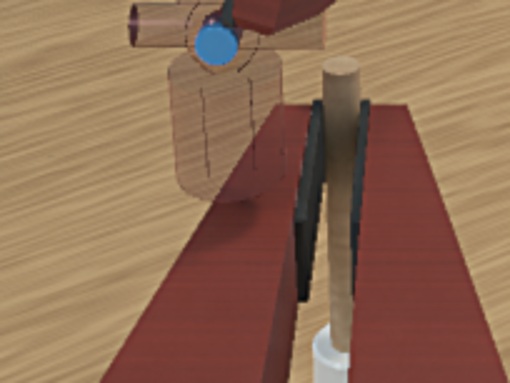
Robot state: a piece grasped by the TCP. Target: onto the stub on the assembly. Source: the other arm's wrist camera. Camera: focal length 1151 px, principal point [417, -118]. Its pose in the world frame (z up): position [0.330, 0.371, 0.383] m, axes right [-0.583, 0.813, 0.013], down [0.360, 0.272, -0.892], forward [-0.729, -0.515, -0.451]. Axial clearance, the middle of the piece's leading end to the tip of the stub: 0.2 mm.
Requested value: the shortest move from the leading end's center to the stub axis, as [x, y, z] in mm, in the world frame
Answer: [-31.7, -7.0, -3.8]
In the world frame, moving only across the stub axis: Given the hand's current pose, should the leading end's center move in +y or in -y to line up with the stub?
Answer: -y
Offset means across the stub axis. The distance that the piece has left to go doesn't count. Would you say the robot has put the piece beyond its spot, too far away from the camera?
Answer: No
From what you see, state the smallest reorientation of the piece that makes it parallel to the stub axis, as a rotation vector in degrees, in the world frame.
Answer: [0, 0, 0]
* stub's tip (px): [341, 65]
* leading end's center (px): [231, 172]
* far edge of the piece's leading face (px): [233, 142]
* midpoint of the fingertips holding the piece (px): [210, 1]
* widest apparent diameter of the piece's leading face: 110 px
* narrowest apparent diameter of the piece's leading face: 60 px
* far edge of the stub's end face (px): [339, 56]
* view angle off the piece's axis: 57 degrees
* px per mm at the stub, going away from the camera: 3.0
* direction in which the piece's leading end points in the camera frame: [0.00, 0.94, 0.33]
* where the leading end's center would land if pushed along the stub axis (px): [231, 173]
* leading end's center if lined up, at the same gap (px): [340, 64]
